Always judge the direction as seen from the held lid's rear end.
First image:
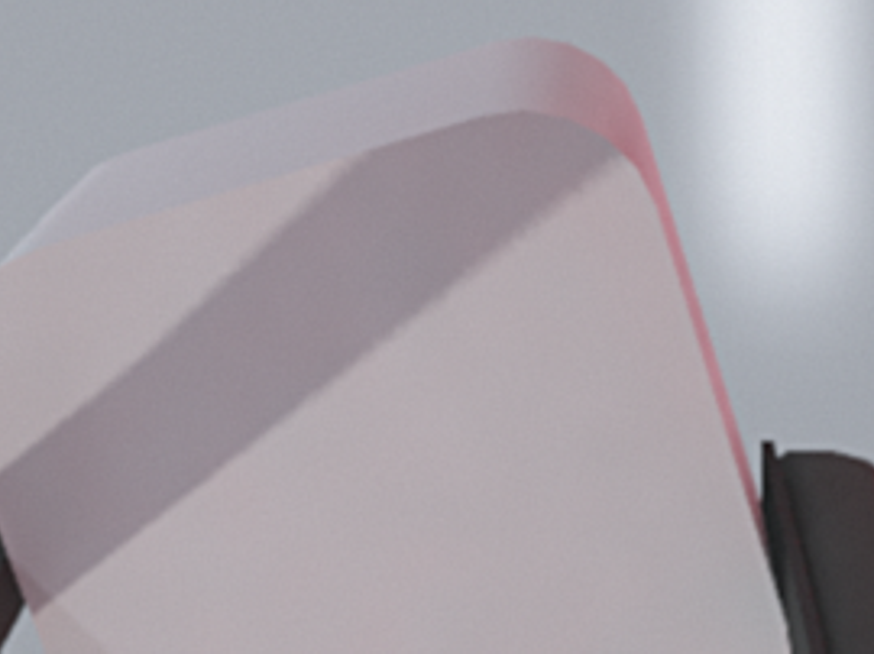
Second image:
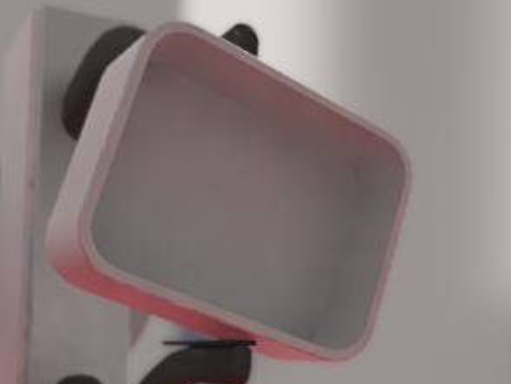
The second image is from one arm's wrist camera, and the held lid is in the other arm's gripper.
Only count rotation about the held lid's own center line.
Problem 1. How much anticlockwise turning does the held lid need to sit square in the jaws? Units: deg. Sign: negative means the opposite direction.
-17
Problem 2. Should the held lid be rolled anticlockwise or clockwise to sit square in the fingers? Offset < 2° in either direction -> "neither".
Clockwise
